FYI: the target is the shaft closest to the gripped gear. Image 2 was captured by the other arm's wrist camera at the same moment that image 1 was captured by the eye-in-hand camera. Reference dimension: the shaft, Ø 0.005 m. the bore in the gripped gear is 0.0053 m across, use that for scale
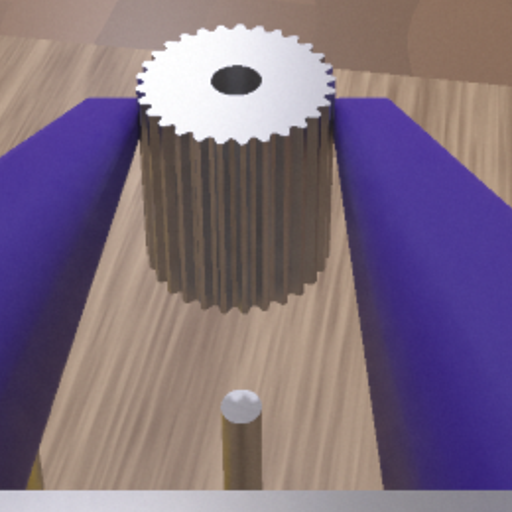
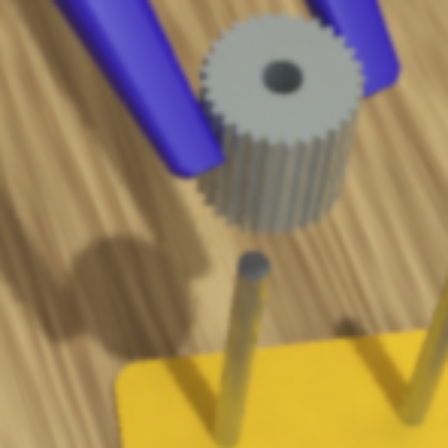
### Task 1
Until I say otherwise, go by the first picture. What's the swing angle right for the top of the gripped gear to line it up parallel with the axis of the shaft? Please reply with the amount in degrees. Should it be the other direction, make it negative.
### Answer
0
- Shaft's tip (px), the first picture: (241, 406)
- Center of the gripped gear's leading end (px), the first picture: (238, 243)
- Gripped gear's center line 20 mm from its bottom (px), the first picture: (236, 100)
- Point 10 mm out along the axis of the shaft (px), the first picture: (240, 348)
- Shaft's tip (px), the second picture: (253, 265)
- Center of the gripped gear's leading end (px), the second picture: (268, 171)
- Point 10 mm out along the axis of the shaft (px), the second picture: (259, 232)
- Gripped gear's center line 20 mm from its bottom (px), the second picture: (280, 88)
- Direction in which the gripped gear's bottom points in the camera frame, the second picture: [-0.03, 0.56, 0.83]
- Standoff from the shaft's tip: 26.7 mm
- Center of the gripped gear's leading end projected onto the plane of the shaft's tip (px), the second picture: (253, 265)
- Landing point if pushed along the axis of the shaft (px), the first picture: (241, 406)
